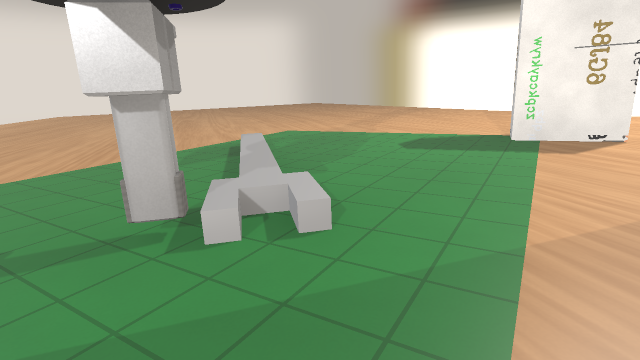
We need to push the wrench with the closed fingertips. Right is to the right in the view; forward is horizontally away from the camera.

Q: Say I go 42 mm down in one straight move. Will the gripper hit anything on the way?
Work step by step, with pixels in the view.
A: Path of the gripper's tip: [159, 216] to [174, 310]
Height above the table: 8 mm to -34 mm
After 9 mm, a finger hits the table at [189, 228].
Answer: Yes
